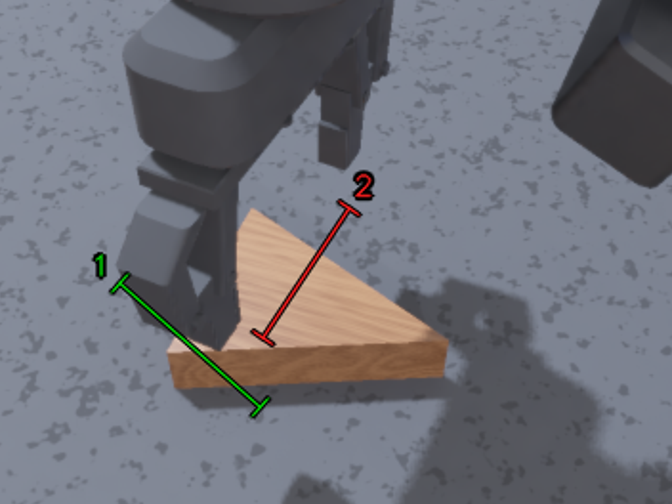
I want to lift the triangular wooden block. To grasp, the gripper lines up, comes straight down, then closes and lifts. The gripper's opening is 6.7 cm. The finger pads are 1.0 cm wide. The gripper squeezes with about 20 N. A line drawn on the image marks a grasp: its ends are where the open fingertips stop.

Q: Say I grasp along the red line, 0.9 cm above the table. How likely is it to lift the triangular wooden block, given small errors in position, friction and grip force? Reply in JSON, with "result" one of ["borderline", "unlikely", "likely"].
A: {"result": "unlikely"}
